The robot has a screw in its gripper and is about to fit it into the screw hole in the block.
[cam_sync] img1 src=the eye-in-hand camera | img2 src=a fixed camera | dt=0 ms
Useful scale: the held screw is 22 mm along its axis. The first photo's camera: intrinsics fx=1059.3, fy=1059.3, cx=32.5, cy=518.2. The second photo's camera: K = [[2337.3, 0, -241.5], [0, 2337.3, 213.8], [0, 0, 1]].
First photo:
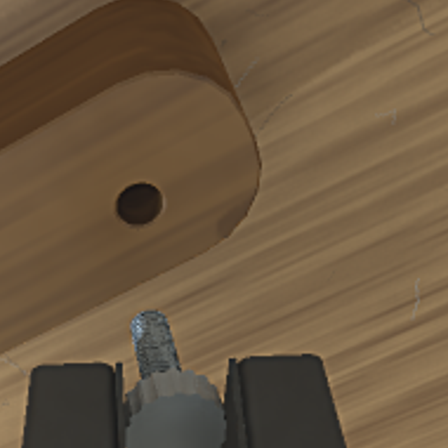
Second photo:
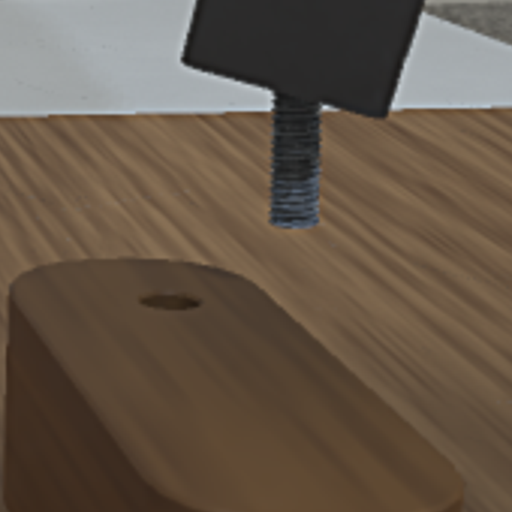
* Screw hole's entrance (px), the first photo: (140, 205)
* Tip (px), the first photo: (149, 325)
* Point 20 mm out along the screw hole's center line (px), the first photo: (162, 297)
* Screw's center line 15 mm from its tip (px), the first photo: (166, 396)
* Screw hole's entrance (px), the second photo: (169, 300)
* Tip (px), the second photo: (293, 223)
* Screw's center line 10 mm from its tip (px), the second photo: (296, 123)
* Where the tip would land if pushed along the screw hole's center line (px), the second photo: (288, 311)
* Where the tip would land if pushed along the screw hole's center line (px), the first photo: (139, 284)

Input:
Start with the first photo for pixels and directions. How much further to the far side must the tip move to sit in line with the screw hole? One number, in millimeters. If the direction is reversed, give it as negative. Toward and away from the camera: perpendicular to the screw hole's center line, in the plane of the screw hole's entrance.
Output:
-11

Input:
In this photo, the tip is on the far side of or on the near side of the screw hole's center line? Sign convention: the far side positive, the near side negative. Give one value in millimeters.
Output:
+11

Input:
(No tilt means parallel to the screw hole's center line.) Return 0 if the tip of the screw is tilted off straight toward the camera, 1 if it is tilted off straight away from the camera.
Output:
1

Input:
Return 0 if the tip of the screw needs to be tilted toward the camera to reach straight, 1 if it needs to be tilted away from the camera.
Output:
0

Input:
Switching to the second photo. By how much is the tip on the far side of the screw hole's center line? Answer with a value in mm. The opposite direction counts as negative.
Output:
-2

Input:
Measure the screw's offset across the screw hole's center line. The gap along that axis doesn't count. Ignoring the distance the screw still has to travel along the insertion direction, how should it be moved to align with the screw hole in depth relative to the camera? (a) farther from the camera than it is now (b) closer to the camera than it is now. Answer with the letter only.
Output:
a
